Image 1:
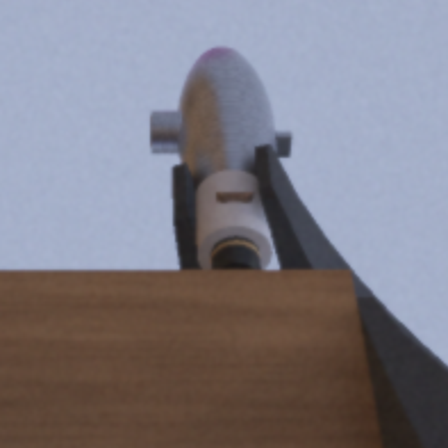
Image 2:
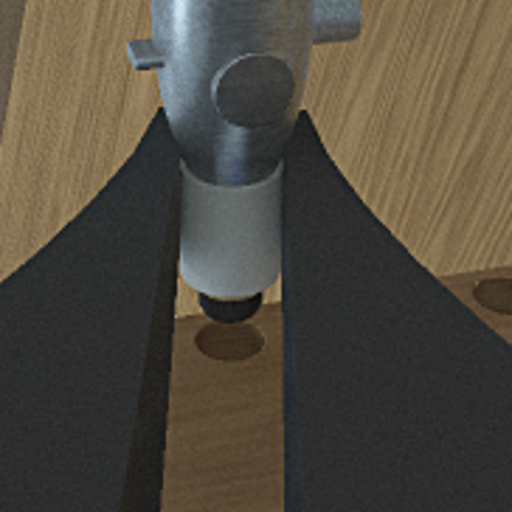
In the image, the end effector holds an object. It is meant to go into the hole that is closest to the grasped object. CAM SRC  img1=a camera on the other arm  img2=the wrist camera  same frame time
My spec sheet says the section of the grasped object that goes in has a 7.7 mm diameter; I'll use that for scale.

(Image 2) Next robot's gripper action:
It's lined up and straight, so slide it straight in.
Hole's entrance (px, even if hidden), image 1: (238, 299)
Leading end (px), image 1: (236, 278)
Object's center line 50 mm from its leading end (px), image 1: (222, 93)
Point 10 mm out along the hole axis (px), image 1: (235, 254)
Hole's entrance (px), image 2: (230, 338)
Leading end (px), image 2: (230, 306)
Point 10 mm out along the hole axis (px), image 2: (230, 268)
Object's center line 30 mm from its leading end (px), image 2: (232, 80)
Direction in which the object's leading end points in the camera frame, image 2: [-0.02, 0.91, 0.41]
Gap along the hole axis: 4.6 mm
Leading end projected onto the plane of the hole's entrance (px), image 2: (230, 338)
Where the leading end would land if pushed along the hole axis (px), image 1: (238, 299)

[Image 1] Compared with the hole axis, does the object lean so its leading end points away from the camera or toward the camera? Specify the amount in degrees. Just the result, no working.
0.0°

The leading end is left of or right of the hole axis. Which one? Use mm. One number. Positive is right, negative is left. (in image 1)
0.0
